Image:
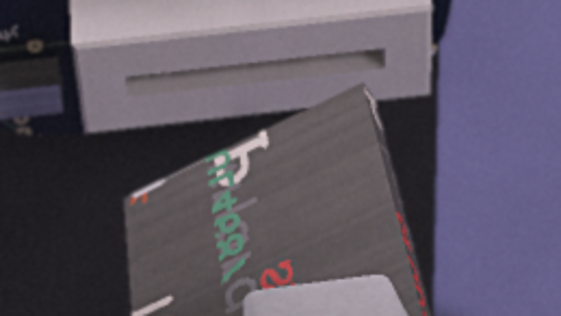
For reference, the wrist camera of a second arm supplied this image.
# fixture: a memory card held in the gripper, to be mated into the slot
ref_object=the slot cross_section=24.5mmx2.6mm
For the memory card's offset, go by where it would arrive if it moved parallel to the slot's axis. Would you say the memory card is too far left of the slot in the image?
Yes

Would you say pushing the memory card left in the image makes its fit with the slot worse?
Yes

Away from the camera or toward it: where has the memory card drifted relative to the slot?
Toward it

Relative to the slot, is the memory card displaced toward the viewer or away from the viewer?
Toward the viewer

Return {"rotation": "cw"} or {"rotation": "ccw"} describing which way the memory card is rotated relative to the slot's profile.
{"rotation": "ccw"}

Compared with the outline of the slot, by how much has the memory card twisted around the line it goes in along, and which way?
Anticlockwise, 26.6°.

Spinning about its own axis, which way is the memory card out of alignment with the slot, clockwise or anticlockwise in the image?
It's out anticlockwise.
